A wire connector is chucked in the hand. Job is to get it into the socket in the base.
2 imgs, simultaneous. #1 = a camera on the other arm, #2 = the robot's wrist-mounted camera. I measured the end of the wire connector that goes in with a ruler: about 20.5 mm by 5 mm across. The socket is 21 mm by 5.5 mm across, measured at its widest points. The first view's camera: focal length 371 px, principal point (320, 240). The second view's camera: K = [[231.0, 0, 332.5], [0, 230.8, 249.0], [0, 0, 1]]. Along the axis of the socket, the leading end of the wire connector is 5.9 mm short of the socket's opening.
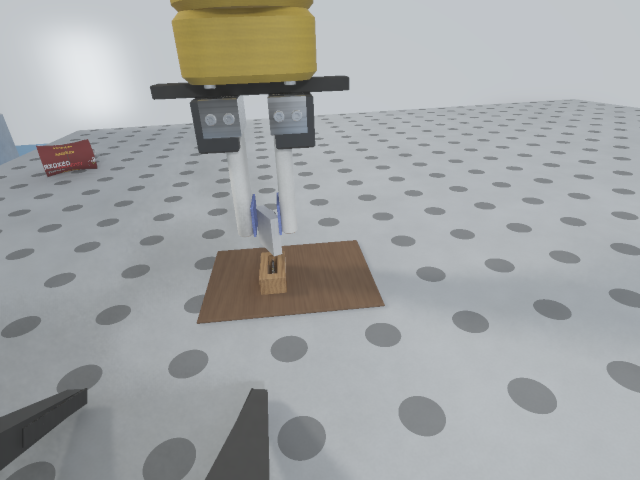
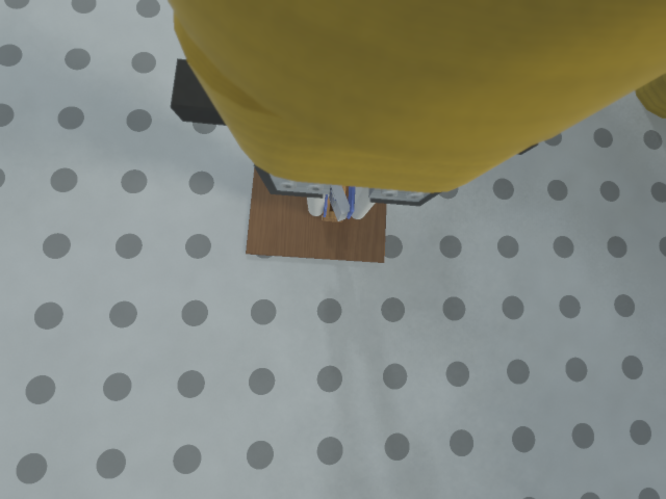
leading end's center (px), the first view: (270, 248)
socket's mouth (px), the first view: (272, 263)
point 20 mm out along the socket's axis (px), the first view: (269, 232)
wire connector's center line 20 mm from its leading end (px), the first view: (267, 216)
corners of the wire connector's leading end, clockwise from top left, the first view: (259, 242), (267, 240), (282, 254), (274, 256)
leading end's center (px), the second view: (335, 205)
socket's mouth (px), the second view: (334, 196)
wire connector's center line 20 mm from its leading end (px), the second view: (338, 194)
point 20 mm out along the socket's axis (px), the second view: (337, 184)
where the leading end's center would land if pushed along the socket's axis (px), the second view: (334, 207)
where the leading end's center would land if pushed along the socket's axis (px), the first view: (271, 257)

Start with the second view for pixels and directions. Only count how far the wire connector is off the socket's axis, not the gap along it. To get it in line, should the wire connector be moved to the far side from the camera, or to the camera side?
To the far side from the camera, 7.6 mm.

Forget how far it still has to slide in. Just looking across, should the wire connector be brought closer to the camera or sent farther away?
farther away

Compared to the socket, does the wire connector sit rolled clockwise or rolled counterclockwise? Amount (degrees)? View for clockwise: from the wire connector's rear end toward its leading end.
counterclockwise, 25 deg

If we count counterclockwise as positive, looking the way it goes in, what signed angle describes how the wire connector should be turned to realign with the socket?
-25°

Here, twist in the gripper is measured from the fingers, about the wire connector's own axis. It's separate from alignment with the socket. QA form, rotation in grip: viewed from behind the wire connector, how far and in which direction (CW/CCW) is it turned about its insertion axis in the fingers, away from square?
25° CCW

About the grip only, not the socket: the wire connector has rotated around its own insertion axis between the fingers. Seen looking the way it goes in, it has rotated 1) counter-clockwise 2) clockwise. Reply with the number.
1

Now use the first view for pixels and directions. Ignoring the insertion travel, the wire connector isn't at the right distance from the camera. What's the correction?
Bring it closer to the camera.

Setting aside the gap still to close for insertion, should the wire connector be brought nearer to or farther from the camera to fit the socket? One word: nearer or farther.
nearer
